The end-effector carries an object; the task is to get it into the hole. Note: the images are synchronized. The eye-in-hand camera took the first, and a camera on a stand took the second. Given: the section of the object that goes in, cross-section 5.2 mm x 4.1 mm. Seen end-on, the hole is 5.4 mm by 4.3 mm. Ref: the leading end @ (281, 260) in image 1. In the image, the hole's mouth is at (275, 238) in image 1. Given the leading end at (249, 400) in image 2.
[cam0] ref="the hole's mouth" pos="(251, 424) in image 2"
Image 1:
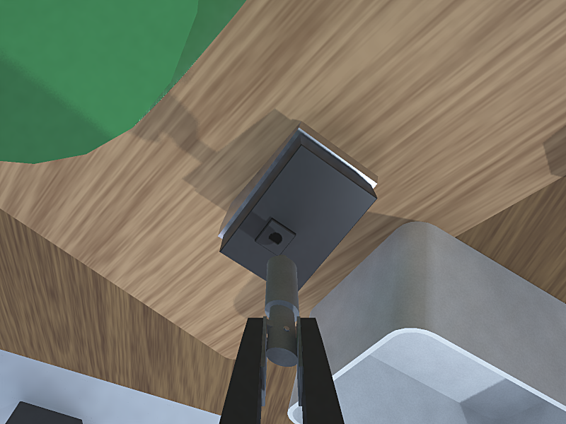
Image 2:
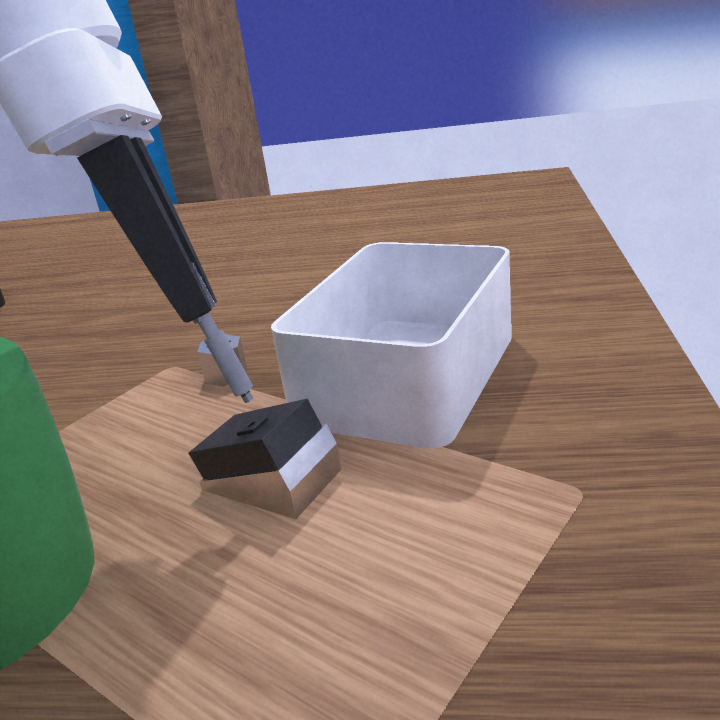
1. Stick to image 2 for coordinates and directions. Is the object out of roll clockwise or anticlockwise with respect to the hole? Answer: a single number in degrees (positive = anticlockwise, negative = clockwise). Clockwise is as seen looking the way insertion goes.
+11
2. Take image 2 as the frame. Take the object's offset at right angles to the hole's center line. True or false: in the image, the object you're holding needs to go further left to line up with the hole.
True
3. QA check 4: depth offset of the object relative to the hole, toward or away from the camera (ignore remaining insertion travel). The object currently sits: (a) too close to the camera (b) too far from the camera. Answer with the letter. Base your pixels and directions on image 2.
b
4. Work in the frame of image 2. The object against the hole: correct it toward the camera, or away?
toward the camera
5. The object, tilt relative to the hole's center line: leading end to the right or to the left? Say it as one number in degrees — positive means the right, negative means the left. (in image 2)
0
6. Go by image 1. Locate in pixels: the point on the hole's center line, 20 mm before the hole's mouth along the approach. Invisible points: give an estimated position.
(274, 260)
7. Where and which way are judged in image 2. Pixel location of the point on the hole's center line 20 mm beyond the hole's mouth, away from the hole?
(232, 390)
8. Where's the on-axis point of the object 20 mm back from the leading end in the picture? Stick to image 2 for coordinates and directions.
(230, 366)
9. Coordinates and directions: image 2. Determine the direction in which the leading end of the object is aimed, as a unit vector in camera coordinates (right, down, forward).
[0.43, 0.87, 0.25]
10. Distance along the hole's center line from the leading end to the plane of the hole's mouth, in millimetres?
11.1 mm
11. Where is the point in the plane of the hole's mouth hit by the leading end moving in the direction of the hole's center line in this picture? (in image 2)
(259, 418)
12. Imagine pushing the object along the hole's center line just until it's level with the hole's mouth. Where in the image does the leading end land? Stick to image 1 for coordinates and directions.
(281, 247)
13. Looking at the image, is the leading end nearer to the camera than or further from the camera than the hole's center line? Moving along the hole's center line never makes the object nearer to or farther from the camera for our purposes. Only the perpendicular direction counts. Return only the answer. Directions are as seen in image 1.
further
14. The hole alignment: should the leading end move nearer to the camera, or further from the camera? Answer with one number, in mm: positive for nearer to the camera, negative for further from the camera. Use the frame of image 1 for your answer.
+4.2
